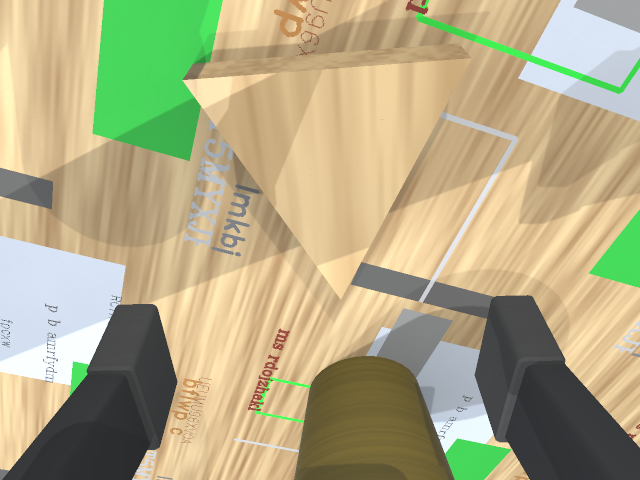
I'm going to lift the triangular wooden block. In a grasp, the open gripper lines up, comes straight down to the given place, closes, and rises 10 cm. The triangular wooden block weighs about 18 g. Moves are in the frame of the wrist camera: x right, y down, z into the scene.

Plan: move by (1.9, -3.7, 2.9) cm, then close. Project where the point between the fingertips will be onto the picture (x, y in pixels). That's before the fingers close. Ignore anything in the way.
(390, 190)

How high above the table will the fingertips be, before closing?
0.4 cm

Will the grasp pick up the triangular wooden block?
No.
